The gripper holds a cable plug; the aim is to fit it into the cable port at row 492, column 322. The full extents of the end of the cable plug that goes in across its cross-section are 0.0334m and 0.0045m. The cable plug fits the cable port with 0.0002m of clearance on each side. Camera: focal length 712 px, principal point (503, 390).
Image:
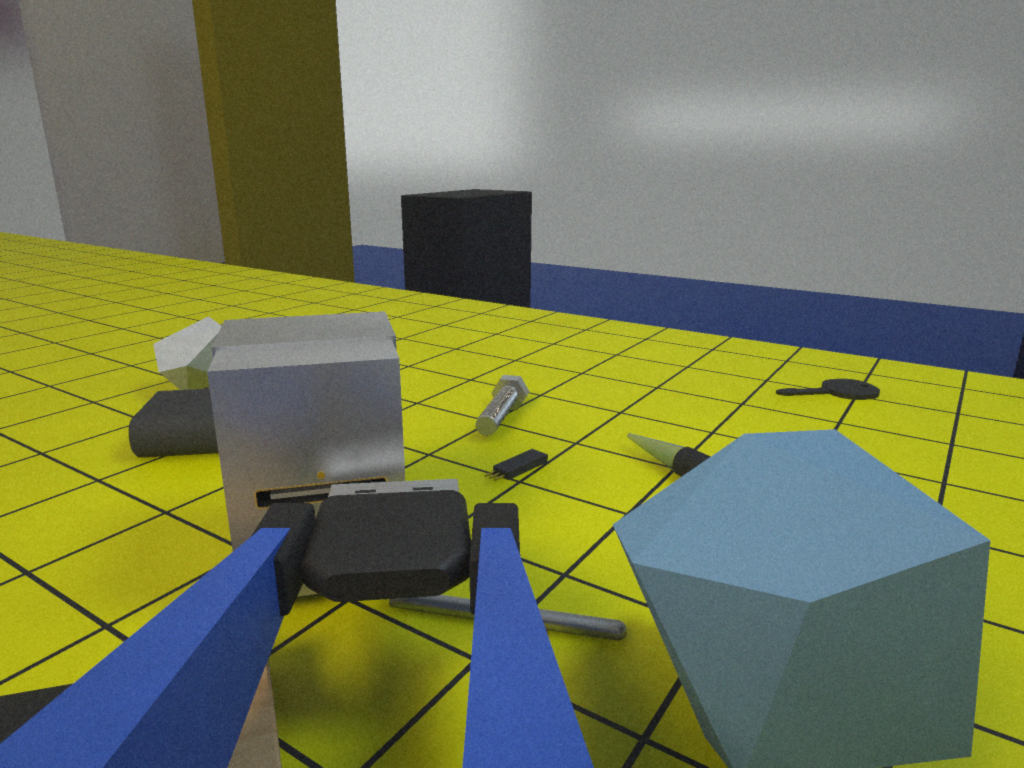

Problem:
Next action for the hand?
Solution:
Tilt the cable plug's rear end 8.2° to the right, pivoting on its leading end. Move the cable plug 18.9 mm to the left. Then slide it straight in.
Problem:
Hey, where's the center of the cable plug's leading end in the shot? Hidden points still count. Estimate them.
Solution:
(395, 488)
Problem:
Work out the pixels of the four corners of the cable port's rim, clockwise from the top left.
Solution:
(255, 491), (385, 477), (386, 493), (257, 508)
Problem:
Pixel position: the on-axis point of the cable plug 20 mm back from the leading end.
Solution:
(392, 525)
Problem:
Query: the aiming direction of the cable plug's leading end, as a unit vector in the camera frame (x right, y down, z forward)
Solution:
[-0.10, -0.31, 0.95]
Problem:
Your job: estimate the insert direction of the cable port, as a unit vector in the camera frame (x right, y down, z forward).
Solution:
[-0.25, -0.32, 0.92]
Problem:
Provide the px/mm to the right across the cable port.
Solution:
3.9
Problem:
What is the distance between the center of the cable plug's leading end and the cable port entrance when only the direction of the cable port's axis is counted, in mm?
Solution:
5.4
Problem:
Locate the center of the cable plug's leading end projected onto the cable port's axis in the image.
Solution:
(322, 501)
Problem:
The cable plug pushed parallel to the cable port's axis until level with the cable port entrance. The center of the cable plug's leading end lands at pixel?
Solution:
(393, 480)
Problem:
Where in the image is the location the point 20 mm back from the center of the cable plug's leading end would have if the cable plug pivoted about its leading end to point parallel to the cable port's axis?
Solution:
(404, 525)
